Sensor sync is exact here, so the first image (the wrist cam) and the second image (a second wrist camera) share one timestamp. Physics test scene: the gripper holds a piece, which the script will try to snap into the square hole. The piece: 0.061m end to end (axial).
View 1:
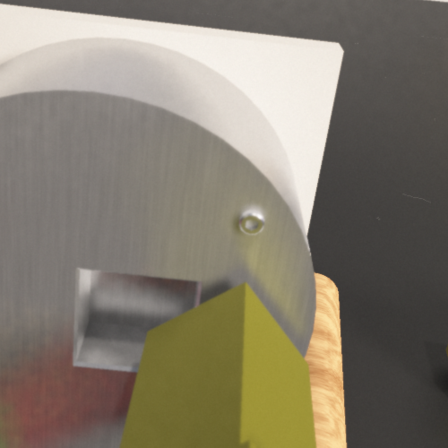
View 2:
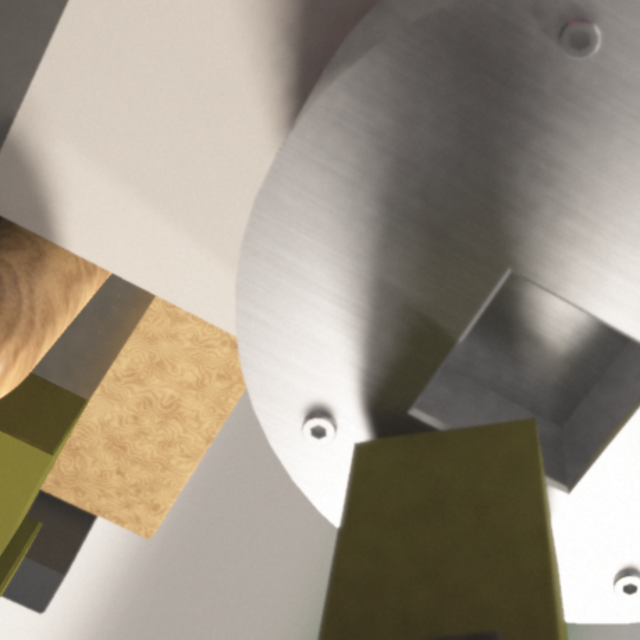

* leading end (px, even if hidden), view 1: [228, 345]
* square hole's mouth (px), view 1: [135, 325]
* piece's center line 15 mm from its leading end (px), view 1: [224, 402]
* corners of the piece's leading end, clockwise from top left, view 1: [151, 330], [244, 283], [304, 361], [213, 403]
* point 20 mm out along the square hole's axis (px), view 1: [120, 400]
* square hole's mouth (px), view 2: [540, 387]
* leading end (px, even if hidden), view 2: [459, 502]
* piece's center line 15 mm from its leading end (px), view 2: [457, 585]
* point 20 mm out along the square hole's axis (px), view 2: [548, 493]
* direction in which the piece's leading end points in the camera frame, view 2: [0.01, -0.32, 0.95]
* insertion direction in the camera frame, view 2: [0.03, -0.35, 0.93]
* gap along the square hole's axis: 3 mm
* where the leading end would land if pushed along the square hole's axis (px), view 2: [459, 488]
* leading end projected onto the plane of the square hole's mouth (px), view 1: [228, 336]
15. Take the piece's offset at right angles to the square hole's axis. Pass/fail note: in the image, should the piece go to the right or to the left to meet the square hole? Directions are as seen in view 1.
To the left
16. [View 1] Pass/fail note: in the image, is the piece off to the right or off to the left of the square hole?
Off to the right
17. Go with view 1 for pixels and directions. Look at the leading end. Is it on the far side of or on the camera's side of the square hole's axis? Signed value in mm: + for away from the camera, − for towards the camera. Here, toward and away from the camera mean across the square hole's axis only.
1
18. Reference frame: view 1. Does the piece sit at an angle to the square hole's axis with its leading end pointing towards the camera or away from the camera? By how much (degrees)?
0°
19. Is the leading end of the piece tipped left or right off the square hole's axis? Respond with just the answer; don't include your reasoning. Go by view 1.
right
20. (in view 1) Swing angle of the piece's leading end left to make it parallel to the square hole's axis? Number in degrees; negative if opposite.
3
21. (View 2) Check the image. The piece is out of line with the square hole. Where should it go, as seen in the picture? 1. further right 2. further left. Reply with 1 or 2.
1
